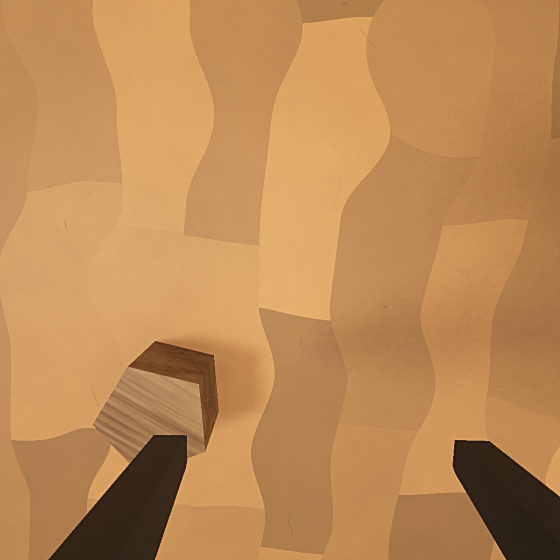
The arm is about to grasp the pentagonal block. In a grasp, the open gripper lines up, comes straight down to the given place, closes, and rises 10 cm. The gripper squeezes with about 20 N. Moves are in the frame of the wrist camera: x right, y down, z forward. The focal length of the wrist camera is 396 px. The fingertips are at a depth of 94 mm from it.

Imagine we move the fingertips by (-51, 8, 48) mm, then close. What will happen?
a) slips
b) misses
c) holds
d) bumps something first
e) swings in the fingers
c
